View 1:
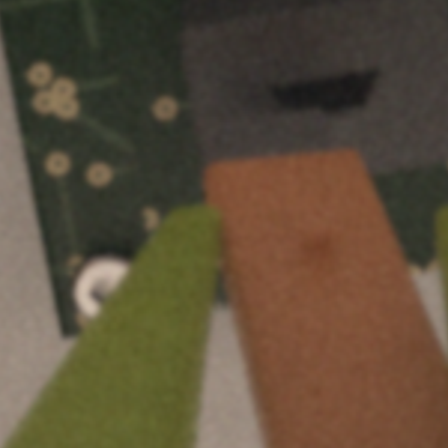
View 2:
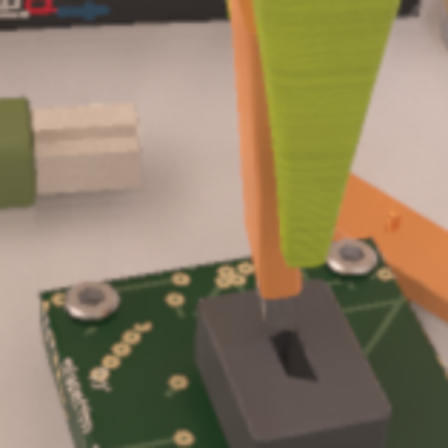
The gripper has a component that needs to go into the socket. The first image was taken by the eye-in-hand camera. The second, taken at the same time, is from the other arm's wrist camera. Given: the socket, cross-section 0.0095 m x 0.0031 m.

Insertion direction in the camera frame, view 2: [0.02, 0.68, 0.73]
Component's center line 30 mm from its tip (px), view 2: (265, 102)
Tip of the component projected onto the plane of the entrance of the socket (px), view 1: (263, 114)

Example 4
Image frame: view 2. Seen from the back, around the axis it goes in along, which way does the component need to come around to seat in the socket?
Counterclockwise
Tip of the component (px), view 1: (265, 127)
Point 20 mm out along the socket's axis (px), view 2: (307, 212)
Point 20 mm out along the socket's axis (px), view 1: (353, 205)

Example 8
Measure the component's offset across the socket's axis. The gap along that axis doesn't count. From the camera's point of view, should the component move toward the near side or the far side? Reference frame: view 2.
Toward the near side.

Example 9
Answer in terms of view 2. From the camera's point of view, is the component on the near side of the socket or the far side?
The far side.

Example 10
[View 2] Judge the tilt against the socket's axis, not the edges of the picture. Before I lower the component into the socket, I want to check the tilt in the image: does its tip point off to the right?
Yes

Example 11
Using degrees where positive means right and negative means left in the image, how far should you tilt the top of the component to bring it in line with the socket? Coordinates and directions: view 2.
5°
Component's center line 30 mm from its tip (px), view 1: (345, 366)
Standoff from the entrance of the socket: 3 mm
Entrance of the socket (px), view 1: (325, 96)
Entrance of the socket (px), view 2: (292, 353)
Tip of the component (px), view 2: (273, 303)
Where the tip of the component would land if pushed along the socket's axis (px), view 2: (272, 321)

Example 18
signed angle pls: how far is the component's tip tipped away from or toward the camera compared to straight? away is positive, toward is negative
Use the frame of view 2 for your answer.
+8°

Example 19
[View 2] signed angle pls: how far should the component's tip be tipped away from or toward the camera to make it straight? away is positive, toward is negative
-8°
